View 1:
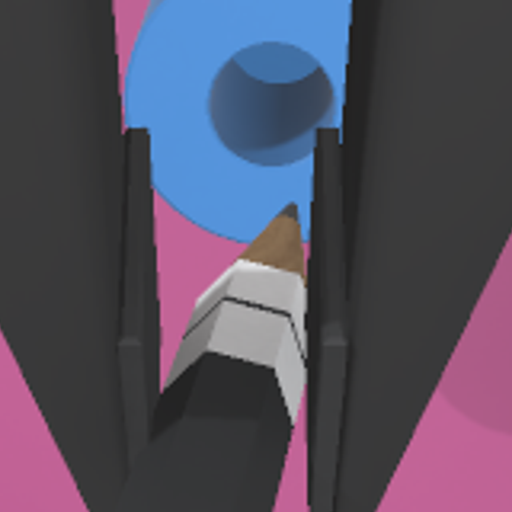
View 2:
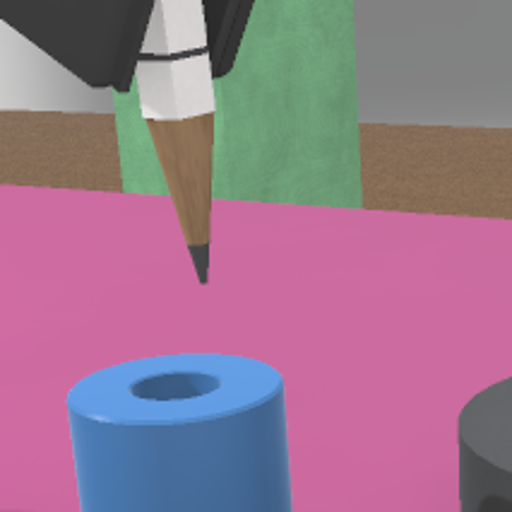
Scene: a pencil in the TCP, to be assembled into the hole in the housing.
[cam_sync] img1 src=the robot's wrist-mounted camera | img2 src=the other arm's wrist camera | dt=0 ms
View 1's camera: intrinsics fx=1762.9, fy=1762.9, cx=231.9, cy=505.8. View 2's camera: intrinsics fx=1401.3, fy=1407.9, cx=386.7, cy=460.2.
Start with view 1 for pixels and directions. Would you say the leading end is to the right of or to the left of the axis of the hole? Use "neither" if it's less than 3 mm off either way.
neither

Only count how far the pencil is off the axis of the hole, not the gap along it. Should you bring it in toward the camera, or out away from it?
In toward the camera

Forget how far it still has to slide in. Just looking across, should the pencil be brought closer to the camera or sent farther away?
closer

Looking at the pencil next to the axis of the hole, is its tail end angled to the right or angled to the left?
left

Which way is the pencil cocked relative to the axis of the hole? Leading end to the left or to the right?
right

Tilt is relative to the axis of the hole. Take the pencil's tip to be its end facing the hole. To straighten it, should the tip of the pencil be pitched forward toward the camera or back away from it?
The tip should be pitched back away from the camera.

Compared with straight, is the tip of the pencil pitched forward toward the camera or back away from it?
The tip is pitched forward toward the camera.
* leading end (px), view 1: [292, 207]
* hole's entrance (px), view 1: [272, 107]
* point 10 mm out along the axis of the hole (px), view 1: [268, 145]
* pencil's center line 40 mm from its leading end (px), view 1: [208, 468]
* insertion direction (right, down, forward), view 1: [0.05, -0.49, 0.87]
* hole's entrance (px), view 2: [175, 384]
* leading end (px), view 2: [203, 282]
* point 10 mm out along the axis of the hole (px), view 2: [167, 299]
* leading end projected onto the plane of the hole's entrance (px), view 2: [213, 387]
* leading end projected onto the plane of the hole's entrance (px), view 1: [294, 157]
